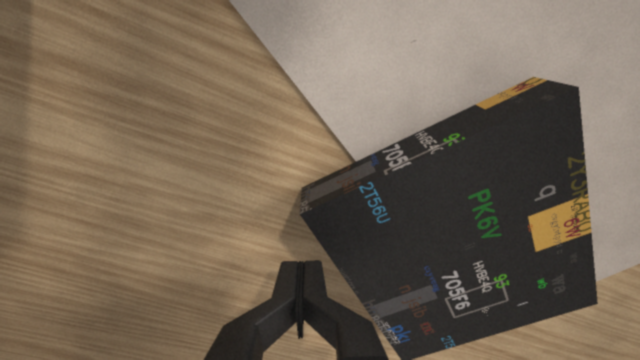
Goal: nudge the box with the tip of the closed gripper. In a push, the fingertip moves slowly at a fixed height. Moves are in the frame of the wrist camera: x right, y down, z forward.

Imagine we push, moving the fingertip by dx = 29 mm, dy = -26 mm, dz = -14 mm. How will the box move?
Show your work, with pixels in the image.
The push goes from [302, 273] to [365, 225].
In the image, it goes mostly right.
The center of mass is at [455, 247]. Projected to the push's height, it's at [461, 257].
The push's line passes above the center of mass.
Pushing right, above the center of mass, turns it clockwise.
Answer: It slides, and turns clockwise by about 20° (seen from above).

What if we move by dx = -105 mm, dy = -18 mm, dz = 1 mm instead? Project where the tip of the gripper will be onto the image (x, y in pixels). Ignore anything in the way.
[89, 235]

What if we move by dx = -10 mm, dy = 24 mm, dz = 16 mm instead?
[285, 307]
